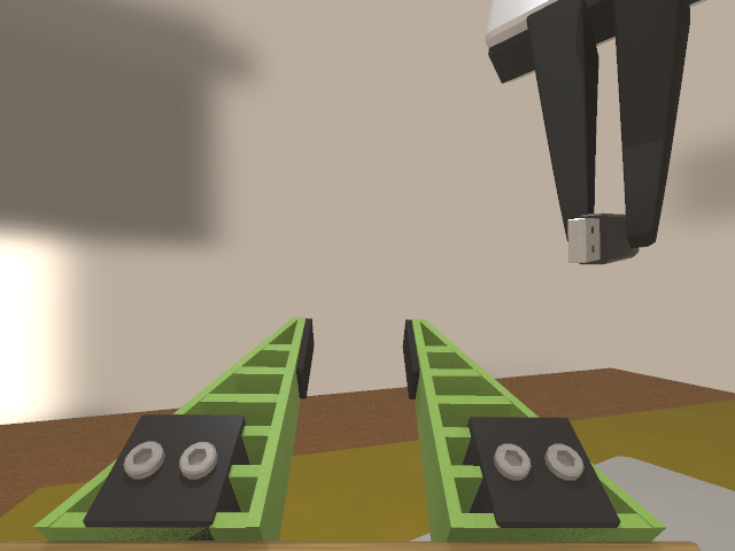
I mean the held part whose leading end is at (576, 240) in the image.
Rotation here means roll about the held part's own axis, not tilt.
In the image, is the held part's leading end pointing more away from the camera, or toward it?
Toward
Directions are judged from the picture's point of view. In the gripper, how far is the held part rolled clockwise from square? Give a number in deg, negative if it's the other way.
+5
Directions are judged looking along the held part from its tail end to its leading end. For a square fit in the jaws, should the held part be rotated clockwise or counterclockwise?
Clockwise
